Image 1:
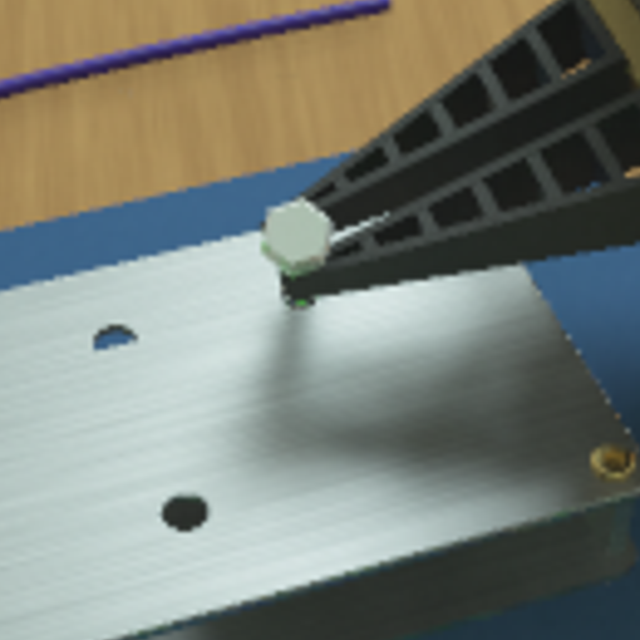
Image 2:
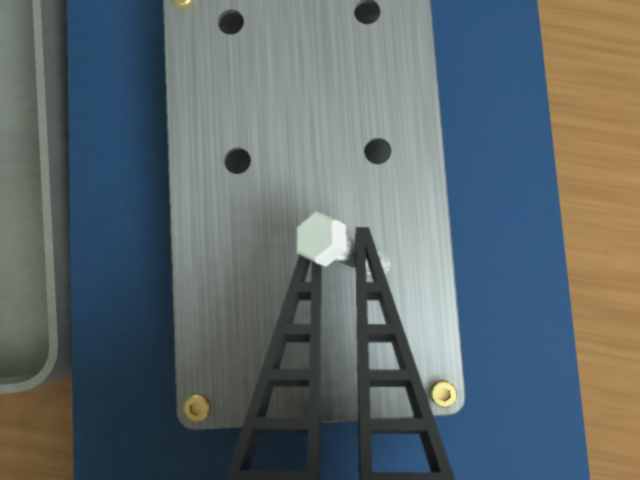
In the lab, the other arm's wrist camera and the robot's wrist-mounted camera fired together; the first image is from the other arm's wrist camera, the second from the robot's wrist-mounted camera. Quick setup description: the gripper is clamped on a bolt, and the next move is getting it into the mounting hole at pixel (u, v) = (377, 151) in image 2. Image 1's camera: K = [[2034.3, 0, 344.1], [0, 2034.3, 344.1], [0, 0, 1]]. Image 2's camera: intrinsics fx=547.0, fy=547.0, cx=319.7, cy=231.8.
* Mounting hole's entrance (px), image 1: (115, 341)
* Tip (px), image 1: (299, 293)
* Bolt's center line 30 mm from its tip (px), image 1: (297, 235)
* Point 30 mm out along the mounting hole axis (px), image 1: (102, 195)
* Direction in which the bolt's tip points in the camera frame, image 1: [-0.01, 0.25, 0.97]
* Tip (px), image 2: (379, 265)
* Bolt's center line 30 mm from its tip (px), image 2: (317, 237)
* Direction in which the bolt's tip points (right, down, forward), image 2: [0.50, 0.24, 0.83]
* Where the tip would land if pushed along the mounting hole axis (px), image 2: (378, 266)
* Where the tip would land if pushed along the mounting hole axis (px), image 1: (299, 305)
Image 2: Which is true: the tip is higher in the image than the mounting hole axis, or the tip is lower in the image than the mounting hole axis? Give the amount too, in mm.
Lower, 30 mm
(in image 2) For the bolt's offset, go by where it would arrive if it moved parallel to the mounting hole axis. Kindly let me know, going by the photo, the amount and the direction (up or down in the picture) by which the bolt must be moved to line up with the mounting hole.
Up, 30 mm
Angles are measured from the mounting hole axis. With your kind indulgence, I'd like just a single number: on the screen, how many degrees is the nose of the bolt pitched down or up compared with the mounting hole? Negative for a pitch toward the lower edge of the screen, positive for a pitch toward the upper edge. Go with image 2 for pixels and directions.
-9°
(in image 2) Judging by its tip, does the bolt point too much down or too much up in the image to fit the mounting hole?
down
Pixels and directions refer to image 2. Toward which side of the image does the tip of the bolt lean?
Right
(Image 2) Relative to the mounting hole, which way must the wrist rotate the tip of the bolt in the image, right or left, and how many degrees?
Left, 28 degrees
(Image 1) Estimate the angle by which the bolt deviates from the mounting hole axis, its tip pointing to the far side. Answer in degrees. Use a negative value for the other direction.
30
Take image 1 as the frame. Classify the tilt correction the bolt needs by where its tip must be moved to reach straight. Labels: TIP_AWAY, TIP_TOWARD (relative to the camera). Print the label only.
TIP_TOWARD
